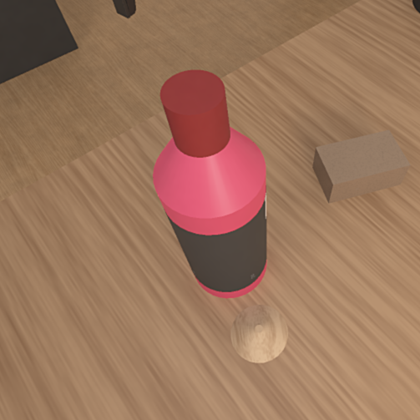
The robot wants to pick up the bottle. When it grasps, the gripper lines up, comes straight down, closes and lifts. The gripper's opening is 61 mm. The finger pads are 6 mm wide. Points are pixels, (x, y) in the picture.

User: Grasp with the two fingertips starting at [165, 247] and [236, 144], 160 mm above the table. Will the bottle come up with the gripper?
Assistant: No
